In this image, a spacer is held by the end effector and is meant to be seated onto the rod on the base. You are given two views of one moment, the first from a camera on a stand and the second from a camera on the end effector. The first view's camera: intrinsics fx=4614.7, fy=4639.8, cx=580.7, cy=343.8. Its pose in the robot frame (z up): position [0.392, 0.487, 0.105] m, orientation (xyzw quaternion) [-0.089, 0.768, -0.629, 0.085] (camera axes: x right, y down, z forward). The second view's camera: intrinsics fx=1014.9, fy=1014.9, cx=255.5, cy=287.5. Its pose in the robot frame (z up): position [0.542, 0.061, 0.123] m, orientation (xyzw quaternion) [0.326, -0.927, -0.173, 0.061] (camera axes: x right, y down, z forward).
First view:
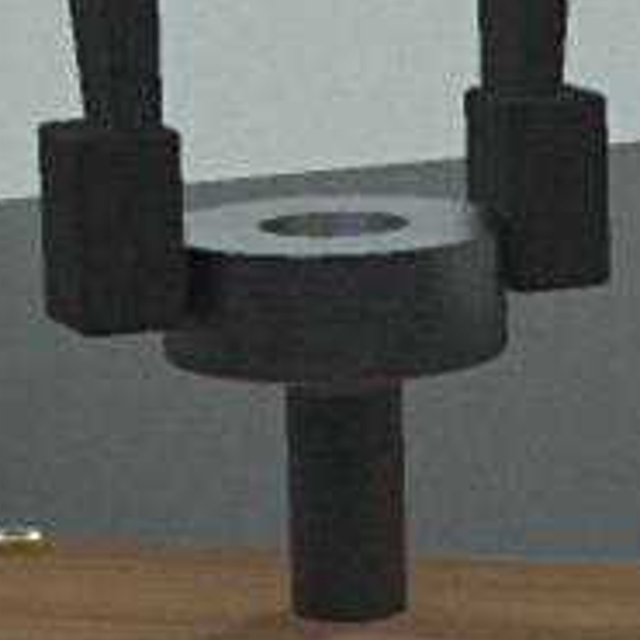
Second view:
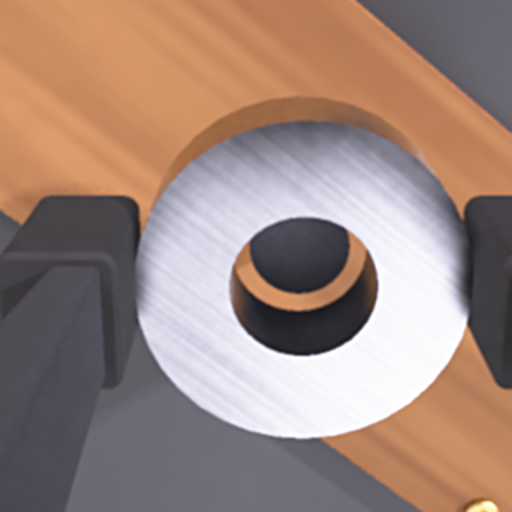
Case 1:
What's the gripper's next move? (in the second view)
It's lined up and straight, so slide it straight on.
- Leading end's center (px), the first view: (336, 350)
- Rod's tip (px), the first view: (343, 383)
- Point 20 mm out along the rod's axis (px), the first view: (337, 169)
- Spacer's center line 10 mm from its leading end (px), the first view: (333, 244)
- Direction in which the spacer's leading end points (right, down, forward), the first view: [0.02, 0.98, 0.19]
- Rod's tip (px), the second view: (299, 247)
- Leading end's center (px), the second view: (298, 247)
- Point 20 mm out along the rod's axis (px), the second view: (308, 319)
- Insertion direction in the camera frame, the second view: [0.00, -0.36, 0.93]
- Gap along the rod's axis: 3 mm
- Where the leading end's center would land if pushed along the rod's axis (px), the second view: (297, 239)
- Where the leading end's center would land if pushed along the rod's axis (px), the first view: (337, 382)
